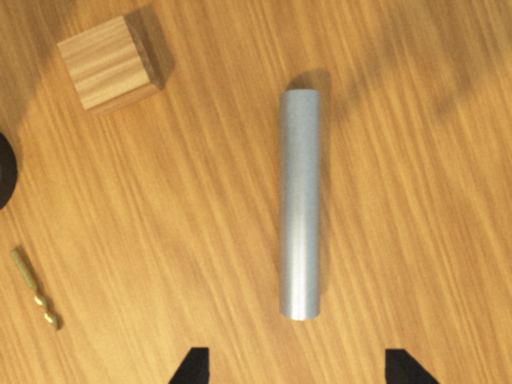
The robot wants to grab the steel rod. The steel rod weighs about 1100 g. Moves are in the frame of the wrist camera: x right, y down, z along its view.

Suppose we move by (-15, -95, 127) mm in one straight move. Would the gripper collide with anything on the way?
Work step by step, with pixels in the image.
Path of the gripper's tip: (296, 363) to (255, 147)
Height above the table: 154 mm to 23 mm
After 149 mm, a finger hits the steel rod at (302, 146).
Answer: Yes
